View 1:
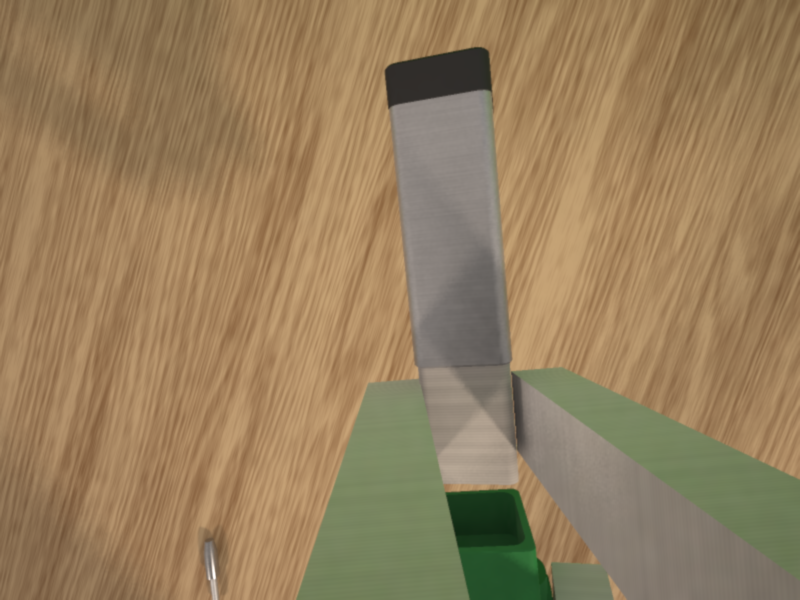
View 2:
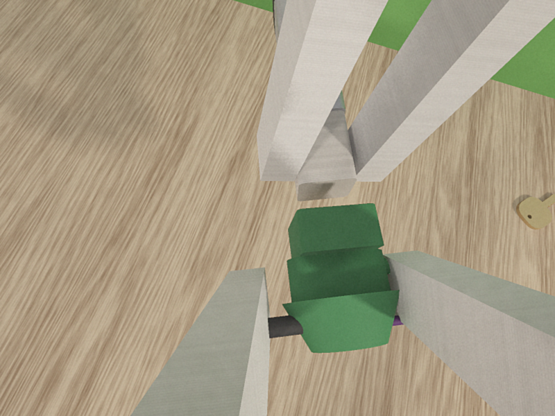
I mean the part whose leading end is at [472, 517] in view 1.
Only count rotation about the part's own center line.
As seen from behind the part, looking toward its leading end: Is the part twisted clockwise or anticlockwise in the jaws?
clockwise
